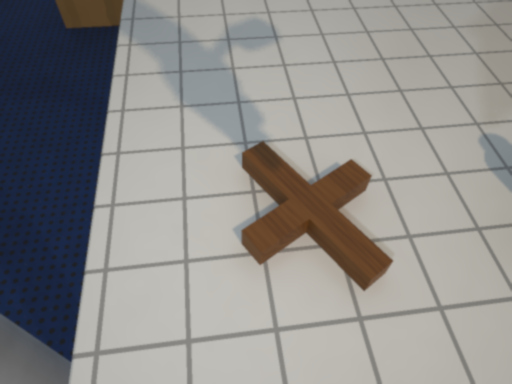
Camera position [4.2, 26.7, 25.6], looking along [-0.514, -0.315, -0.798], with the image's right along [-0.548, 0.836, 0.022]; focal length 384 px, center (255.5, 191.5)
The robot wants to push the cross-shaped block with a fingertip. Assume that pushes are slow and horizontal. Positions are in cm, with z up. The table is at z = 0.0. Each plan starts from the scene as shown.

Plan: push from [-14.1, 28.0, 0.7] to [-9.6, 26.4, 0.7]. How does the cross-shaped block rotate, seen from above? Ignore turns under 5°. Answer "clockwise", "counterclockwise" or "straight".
clockwise

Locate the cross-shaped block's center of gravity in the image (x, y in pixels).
[308, 208]

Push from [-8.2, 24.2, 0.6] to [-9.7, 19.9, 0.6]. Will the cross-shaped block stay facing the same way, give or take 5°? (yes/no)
no

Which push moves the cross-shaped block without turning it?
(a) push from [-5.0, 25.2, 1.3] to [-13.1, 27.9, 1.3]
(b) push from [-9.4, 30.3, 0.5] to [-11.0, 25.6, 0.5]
(b)
